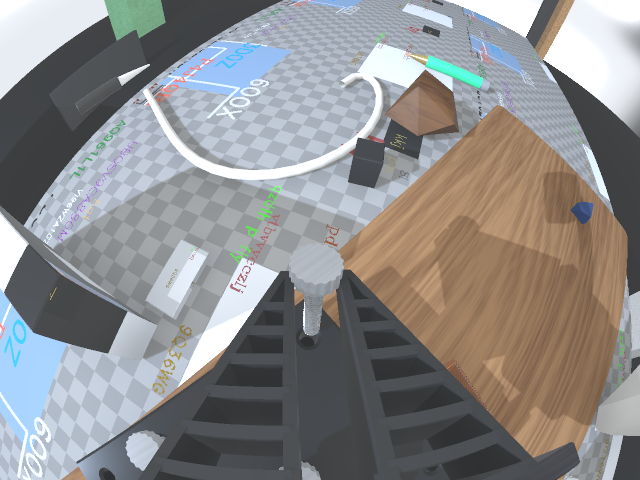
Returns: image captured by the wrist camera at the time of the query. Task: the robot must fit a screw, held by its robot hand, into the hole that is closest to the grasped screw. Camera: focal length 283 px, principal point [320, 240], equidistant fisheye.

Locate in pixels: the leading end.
[311, 328]

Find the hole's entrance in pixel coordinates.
[308, 337]

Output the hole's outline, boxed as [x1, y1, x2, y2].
[299, 328, 317, 346]

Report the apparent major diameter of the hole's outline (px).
18 px

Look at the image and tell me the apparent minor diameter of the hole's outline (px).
17 px

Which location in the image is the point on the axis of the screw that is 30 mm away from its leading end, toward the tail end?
[315, 276]

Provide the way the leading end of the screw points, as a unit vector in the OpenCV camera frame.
[-0.06, 0.72, 0.69]

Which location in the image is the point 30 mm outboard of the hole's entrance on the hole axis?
[313, 323]

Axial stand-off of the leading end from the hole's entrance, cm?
Unclear from nearly end-on: roughly 0.00 to 0.70 cm. A look from the side would settle it.

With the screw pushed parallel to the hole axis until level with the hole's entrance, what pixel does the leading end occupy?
[310, 329]

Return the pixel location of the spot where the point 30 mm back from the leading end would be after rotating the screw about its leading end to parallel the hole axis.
[316, 310]

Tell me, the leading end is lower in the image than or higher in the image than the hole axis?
higher

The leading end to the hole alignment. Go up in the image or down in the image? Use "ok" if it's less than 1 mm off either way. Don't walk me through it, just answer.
down

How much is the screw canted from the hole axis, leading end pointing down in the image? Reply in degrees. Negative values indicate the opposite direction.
19

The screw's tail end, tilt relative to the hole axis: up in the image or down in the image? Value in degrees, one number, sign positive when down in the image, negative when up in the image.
-19

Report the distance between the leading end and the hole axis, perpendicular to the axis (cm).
0.31 cm
